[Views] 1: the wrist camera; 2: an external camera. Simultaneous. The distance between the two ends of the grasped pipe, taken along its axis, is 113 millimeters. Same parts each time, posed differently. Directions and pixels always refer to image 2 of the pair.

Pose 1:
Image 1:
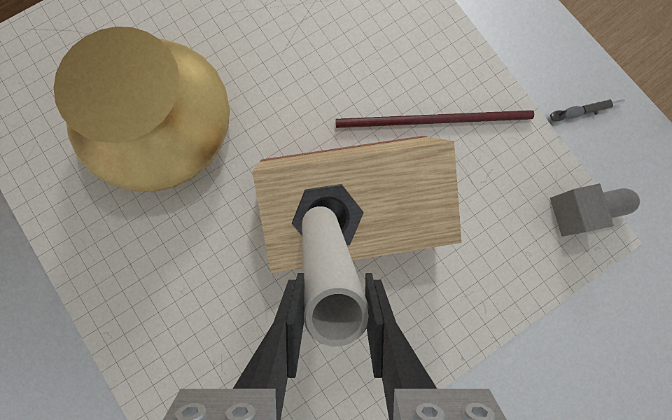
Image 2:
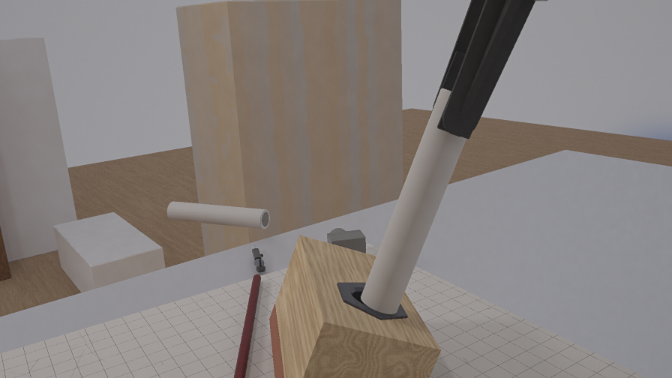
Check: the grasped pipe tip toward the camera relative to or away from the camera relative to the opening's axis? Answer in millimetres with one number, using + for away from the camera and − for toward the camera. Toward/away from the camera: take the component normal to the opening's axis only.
-3.6
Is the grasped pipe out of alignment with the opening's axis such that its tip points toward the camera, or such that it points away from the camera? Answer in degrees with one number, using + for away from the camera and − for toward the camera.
0
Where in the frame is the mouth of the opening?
x=372, y=298

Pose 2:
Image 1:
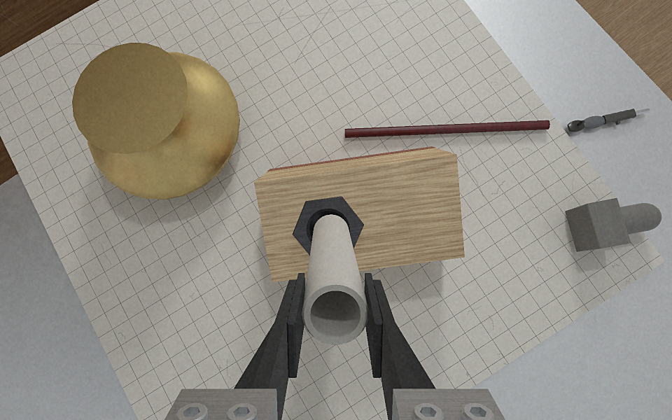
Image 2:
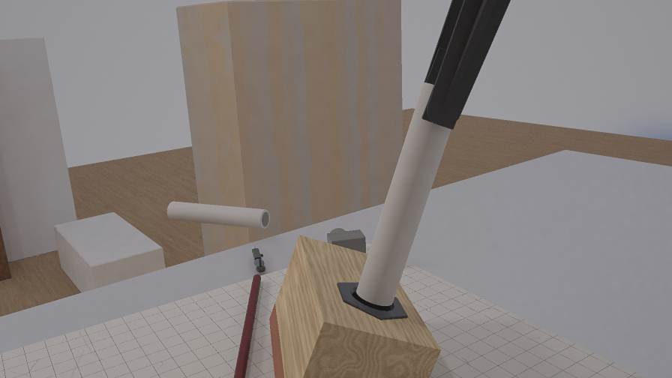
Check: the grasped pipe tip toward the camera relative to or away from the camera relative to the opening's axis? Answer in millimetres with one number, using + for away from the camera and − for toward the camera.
1.9
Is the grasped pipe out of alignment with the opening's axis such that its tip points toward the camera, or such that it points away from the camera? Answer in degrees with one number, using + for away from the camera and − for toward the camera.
0
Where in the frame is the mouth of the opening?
x=372, y=298
